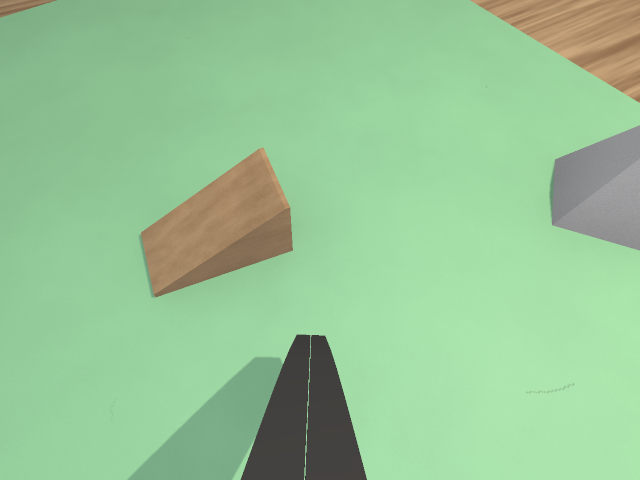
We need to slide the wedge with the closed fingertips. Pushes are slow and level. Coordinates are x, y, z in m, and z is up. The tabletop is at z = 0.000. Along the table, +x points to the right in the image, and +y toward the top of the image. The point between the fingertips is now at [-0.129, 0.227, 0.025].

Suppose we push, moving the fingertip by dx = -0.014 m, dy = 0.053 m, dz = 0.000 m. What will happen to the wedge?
It slides, and turns counterclockwise by about 10° (seen from above).
